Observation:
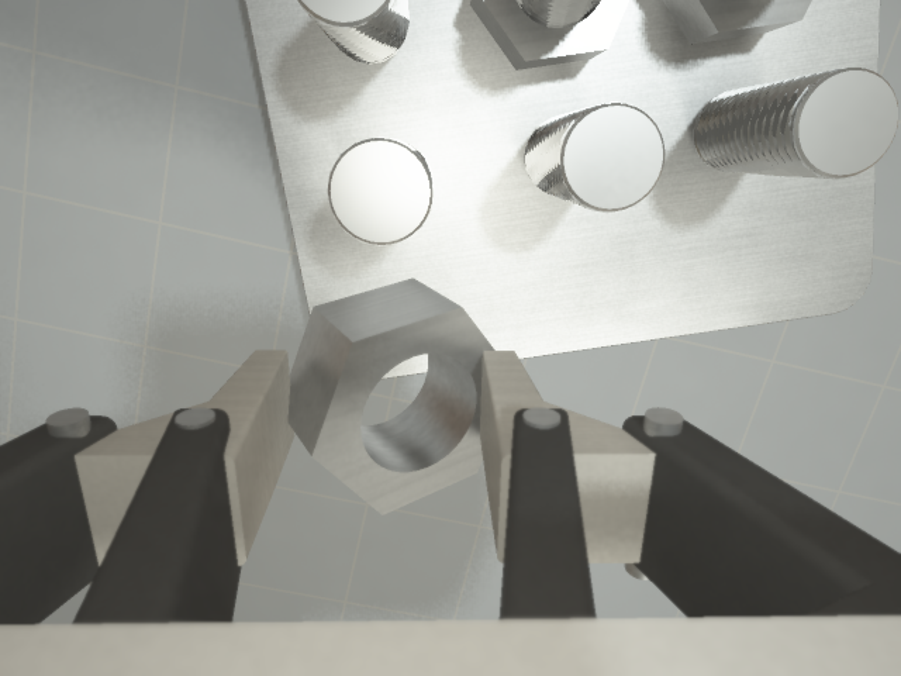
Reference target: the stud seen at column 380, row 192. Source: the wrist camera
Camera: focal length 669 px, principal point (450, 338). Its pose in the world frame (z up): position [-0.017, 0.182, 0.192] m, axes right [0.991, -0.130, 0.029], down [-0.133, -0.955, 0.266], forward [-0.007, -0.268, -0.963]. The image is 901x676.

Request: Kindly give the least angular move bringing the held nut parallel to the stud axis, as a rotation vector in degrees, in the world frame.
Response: [-11, -27, 0]
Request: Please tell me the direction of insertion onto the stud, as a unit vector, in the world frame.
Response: [0.00, 0.00, -1.00]
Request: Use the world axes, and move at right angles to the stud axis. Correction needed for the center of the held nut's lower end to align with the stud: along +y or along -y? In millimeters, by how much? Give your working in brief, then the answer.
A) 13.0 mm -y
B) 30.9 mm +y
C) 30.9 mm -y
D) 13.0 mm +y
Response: Move right ≈ 0.7 mm, along [0.99, -0.13, 0.00]
Move down in the image ≈ -31.3 mm, along [-0.13, -0.99, 0.00]
y: 0.7 × -0.13 + -31.3 × -0.99 = 30.9 mm
Final answer: B
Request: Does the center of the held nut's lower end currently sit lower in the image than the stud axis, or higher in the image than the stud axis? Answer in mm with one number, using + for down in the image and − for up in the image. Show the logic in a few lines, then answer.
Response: Leading end at (377, 373), stud at (380, 192)
Gap along the axis ≈ 10.3 mm
Pushed straight on, it lands at (381, 356)
Its miss has a component of 163.8 px down in the image
Scale that way ≈ 5.24 px/mm
Offset = 163.8 / 5.24 = 31.3 mm
Final answer: +31.3
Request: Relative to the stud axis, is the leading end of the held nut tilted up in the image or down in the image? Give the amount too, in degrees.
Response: Up, 7 deg
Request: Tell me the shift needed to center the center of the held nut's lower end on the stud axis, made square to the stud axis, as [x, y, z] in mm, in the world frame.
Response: [4.8, 30.9, 0.0]
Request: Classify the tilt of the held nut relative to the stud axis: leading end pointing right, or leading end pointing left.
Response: Left
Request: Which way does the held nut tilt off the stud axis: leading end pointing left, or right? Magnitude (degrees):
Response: Left, 28 deg
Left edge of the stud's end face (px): (330, 192)
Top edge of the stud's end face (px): (378, 141)
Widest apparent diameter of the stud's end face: 102 px
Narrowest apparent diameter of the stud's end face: 98 px
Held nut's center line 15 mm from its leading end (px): (415, 409)
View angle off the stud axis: 5 deg
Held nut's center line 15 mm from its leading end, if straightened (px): (369, 403)
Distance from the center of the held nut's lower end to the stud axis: 31.3 mm
